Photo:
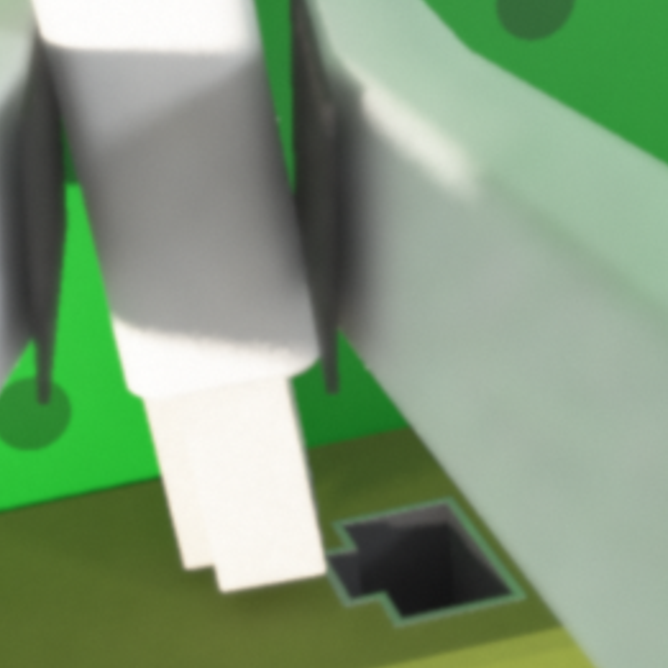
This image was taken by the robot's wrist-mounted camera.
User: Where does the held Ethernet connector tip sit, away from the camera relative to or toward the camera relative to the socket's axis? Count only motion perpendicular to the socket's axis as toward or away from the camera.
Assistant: Away

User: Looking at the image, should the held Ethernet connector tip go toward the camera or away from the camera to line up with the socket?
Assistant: Toward

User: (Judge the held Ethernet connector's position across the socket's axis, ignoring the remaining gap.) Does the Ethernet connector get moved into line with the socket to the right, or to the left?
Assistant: right

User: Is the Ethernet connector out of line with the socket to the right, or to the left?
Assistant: left

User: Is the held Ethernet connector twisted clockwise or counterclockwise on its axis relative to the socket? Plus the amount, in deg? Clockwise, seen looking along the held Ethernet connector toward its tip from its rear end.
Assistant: Clockwise, 12 deg

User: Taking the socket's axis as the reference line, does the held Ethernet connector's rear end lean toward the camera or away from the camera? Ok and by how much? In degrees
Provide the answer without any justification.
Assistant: Toward, 1 deg

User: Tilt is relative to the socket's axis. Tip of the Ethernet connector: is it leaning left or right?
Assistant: Right.

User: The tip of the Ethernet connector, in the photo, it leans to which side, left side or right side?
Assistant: right

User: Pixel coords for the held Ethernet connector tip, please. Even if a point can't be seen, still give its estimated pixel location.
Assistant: (268, 535)

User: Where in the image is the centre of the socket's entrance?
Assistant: (425, 558)

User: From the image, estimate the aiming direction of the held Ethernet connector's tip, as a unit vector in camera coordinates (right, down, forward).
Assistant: [0.23, 0.90, 0.36]

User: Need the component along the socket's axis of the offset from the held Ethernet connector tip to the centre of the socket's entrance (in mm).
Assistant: 2.1 mm

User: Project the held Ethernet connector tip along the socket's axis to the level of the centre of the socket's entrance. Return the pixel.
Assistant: (272, 563)

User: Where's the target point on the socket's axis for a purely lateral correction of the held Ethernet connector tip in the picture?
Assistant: (422, 530)

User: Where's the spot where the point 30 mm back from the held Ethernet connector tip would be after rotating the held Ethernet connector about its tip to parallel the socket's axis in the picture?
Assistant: (216, 101)
